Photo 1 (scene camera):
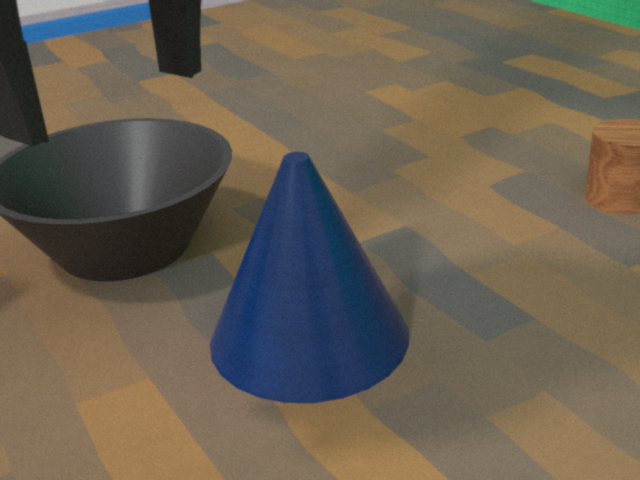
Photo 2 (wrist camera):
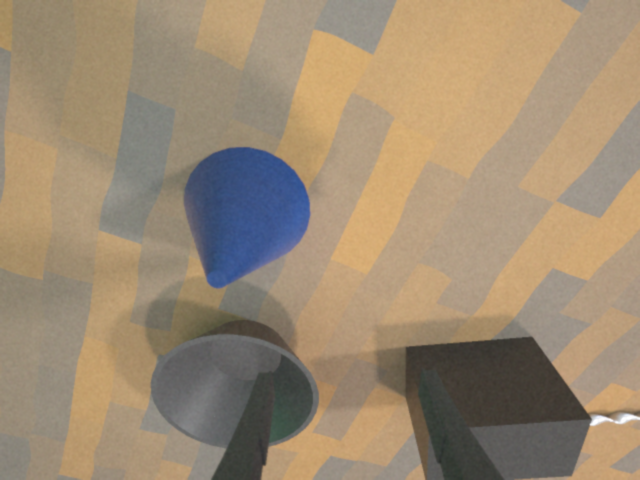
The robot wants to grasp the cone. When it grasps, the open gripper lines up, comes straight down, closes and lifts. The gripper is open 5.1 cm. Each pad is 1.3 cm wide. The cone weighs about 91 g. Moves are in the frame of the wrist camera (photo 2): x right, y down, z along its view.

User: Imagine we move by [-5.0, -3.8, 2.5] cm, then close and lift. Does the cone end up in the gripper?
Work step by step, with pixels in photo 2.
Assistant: Open fingertips: [160, 268] and [282, 266]
Their height above the table: 6.0 cm
Way in: clear.
The fingers overlap it by 0.9 cm from their tips.
Width at the pads: 1.5 cm
Once gripped, the pads press on it about 25° from head-on.
Weight: about 91 g
Center of mass: [240, 224], 0.0 cm horizontally from the middle of where it's gripped
The pads can hold that.
Answer: Yes

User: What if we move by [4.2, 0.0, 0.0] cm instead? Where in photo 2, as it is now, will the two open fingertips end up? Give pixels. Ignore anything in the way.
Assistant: [393, 383] and [540, 381]

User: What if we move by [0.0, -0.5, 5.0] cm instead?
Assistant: [286, 334] and [391, 332]

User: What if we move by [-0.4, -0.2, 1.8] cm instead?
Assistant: [268, 361] and [396, 360]

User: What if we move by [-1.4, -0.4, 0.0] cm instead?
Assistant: [234, 373] and [380, 371]

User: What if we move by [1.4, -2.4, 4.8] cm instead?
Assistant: [314, 295] and [421, 293]

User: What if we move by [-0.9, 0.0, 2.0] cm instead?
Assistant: [258, 363] and [384, 362]
